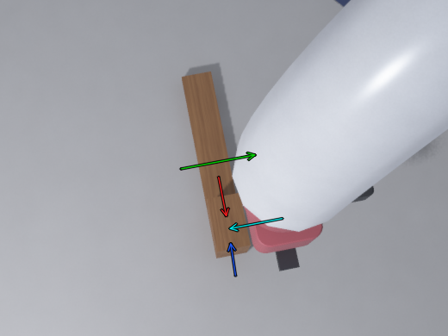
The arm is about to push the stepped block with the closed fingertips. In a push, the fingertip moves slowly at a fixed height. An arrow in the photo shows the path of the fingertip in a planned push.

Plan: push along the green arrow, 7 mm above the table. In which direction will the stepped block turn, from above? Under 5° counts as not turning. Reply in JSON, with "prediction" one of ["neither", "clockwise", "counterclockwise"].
{"prediction": "clockwise"}
